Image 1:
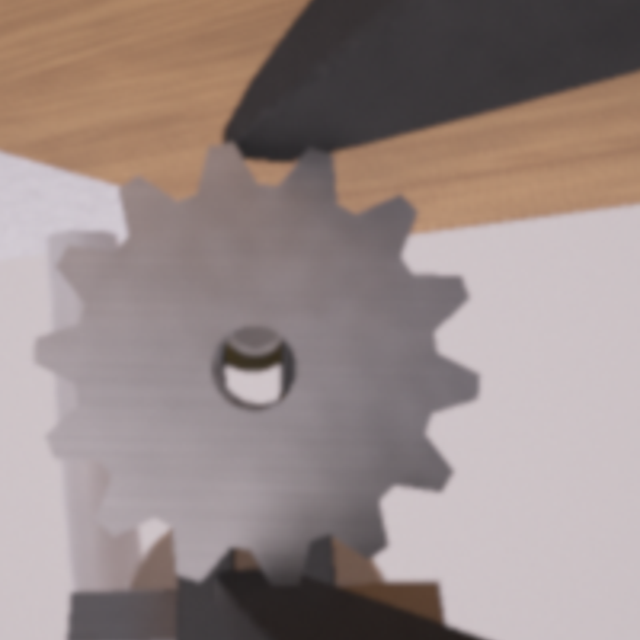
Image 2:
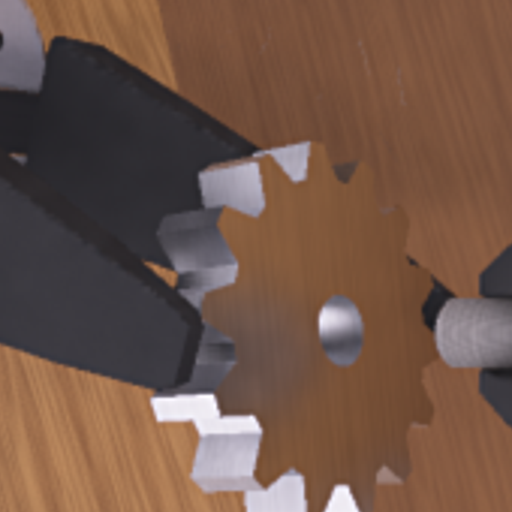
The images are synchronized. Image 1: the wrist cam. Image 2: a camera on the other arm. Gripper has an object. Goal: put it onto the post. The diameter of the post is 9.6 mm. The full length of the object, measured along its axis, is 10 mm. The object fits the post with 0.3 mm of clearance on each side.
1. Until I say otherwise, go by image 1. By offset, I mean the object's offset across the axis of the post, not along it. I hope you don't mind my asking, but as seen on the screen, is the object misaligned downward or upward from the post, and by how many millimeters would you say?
Downward, 5.6 mm
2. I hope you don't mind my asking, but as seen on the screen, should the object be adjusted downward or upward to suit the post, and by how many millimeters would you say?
Upward, 5.6 mm
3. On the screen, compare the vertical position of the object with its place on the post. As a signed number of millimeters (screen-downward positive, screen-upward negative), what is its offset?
+5.6 mm
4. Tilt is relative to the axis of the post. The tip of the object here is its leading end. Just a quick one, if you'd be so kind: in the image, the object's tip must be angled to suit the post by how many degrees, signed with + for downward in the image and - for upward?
+2°
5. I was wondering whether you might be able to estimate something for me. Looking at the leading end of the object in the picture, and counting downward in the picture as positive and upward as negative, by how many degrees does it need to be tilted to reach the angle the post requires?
+2°
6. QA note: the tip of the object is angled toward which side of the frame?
Right
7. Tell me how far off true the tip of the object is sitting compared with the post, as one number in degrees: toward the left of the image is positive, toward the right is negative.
-5°
